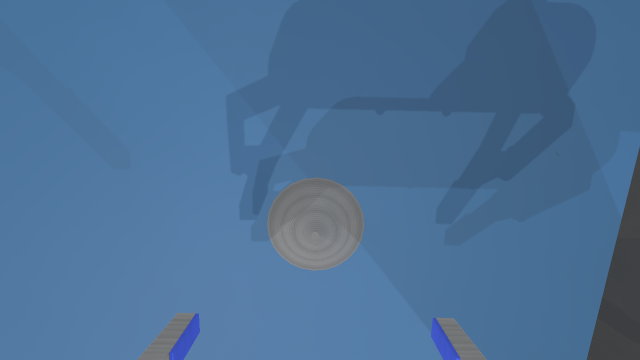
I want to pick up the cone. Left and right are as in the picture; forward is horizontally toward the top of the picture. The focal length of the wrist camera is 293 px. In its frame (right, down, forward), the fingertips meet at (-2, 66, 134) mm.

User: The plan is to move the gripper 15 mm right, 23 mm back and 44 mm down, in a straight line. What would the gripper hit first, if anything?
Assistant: Nothing

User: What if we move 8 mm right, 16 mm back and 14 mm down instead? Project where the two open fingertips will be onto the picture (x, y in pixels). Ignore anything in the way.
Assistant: (227, 332) and (434, 336)
